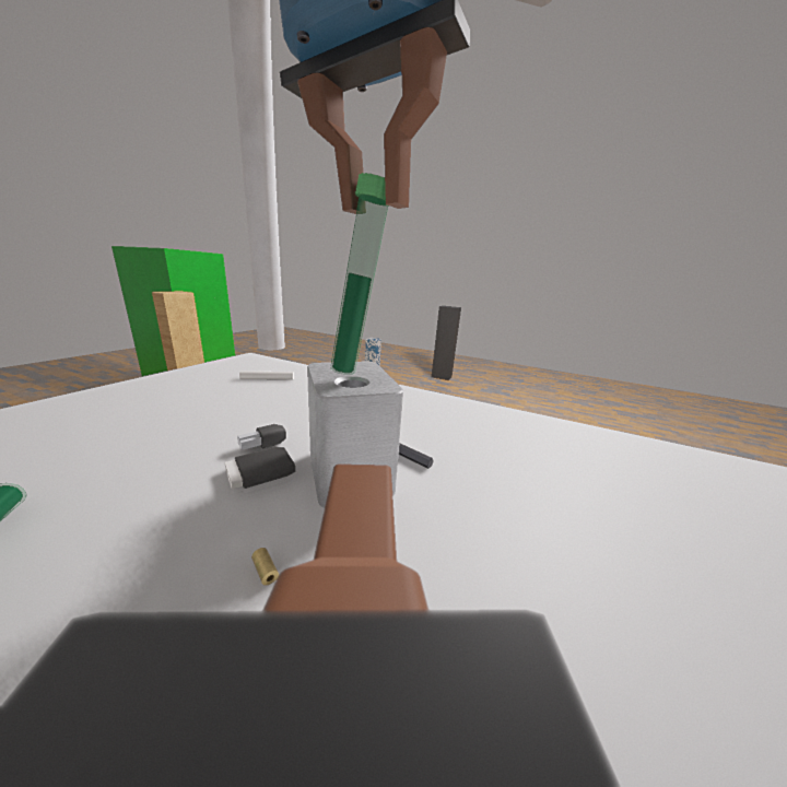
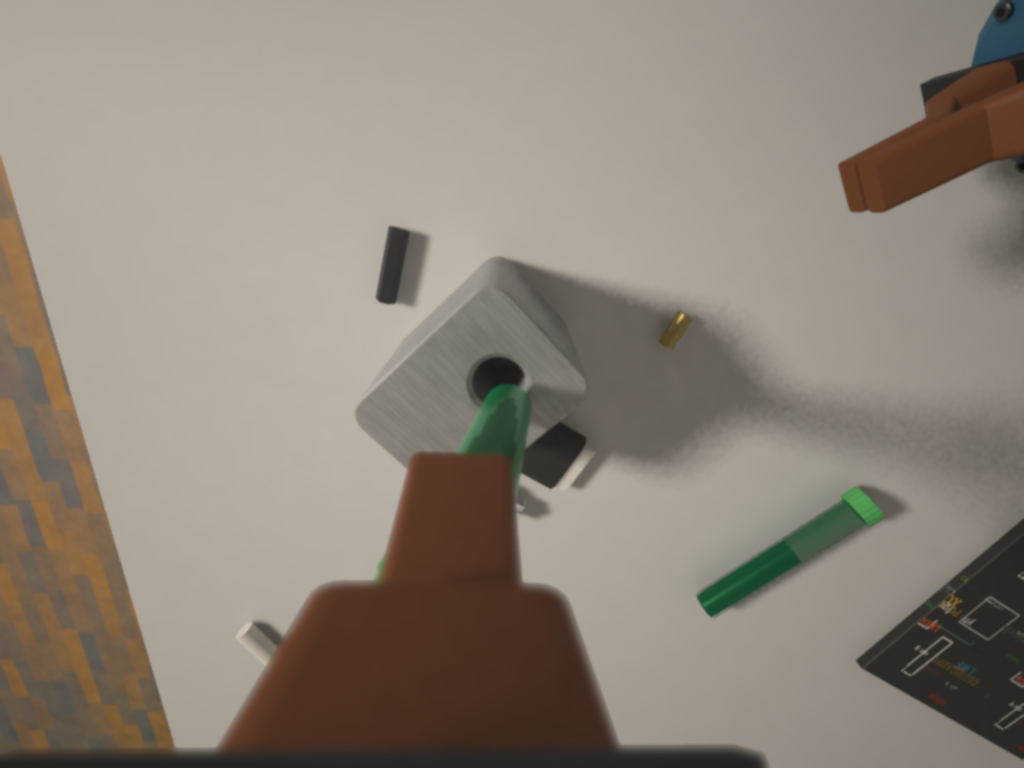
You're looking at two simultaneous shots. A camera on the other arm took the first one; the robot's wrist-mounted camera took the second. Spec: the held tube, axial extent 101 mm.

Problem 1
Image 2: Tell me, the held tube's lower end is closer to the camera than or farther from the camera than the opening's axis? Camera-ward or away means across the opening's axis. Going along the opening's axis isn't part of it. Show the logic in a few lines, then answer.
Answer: Image 2: tip at (508, 406), opening at (498, 384)
Image 1: tip at (342, 370), opening at (352, 381)
Let g be the gap along the axis, d the offset away from image 2's camera, and s the offset to the right in image 2
s ≈ 3.5 mm
In image 2 it looks 6.9 mm out along the axis: 0.36 g + 0.93 d - 0.03 s = 6.9
In image 1 it looks 6.5 mm out along the axis: 0.95 g + 0.18 d - 0.27 s = 6.5
Solving: g = 6.9 mm, d = 4.9 mm
=> Farther

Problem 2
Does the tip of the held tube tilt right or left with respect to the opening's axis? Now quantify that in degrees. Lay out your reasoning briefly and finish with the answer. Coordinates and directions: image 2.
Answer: Tip at (508, 406)
30 mm back along its center line: (498, 434)
If it were straight, that would be at (507, 450)
The difference has a component of 9.5 px left
At about 3.72 px/mm, that's 9.5 / 3.72 = 2.6 mm
Its rear end leans asin(2.6 / 30) = 5° that way, so its tip points right
=> 5° right

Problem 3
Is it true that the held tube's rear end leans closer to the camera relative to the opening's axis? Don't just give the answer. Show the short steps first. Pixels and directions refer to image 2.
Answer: Tip at (508, 406)
30 mm back along its center line: (498, 434)
If it were straight, that would be at (507, 450)
The difference has a component of 14.2 px closer to the camera
At about 3.33 px/mm, that's 14.2 / 3.33 = 4.3 mm
Its rear end leans asin(4.3 / 30) = 8° that way, so its tip points farther from the camera
=> Yes

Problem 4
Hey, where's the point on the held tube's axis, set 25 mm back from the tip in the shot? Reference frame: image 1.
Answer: (350, 330)

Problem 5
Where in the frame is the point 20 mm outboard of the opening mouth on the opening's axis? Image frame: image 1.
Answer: (352, 350)

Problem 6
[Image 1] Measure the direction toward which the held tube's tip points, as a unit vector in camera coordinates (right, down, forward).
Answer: [-0.23, 0.91, 0.34]

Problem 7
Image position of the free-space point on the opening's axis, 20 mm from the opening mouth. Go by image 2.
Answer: (496, 408)

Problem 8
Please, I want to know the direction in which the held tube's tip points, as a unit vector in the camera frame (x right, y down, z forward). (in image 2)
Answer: [0.08, -0.21, 0.97]

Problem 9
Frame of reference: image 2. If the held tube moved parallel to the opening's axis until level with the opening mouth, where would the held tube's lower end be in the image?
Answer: (508, 398)

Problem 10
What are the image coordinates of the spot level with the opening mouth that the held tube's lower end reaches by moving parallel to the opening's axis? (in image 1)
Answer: (342, 381)
